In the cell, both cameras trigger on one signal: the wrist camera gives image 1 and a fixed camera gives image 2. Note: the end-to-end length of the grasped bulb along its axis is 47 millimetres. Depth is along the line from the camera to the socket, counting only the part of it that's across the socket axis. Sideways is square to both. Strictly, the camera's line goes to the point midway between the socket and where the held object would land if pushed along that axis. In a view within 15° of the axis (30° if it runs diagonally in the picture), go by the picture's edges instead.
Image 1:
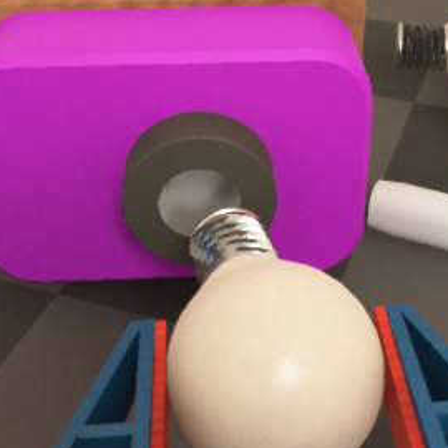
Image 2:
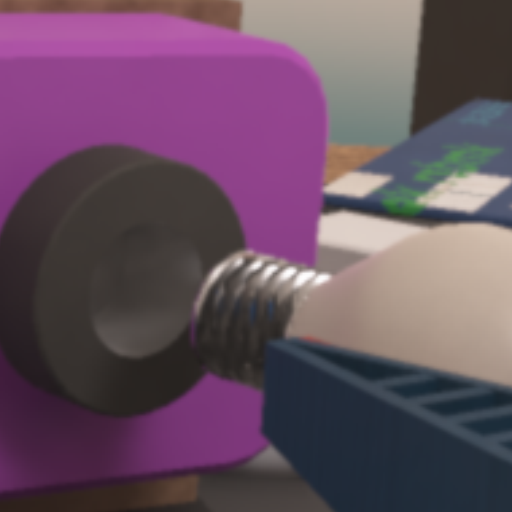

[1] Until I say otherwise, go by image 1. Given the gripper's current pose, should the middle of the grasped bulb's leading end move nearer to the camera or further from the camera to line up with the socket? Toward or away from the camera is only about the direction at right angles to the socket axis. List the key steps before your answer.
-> Image 1: leading end at [227, 238], socket at [199, 204]
Image 2: leading end at [232, 313], socket at [146, 289]
Let g be the gap along the axis, d the offset away from image 1's camera, and s the offset to the right in image 1
s ≈ 4.6 mm
In image 1 it looks 6.1 mm out along the axis: 0.56 g + 0.83 d - 0.02 s = 6.1
In image 2 it looks -0.7 mm across the axis (down is positive): 0.93 d - 0.36 s = -0.7
Solving: g = 9.5 mm, d = 1.0 mm
=> nearer

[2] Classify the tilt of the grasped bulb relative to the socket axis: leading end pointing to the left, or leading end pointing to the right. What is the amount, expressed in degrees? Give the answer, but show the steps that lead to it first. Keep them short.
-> Leading end at [227, 238]
30 mm back along its center line: [271, 360]
If it were straight, that would be at [236, 363]
The difference has a component of 34.8 px to the right
At about 6.92 px/mm, that's 34.8 / 6.92 = 5.0 mm
Its rear end leans asin(5.0 / 30) = 10° that way, so its leading end points to the left
=> left, 10°
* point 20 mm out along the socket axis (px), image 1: [201, 274]
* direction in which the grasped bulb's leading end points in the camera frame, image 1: [-0.21, -0.46, 0.86]
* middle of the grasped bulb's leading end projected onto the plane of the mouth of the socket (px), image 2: [180, 294]
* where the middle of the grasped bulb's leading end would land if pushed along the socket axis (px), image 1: [225, 207]

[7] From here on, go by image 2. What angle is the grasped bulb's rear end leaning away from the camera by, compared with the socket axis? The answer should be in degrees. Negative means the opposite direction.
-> 9

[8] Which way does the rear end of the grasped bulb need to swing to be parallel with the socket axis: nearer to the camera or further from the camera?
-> nearer
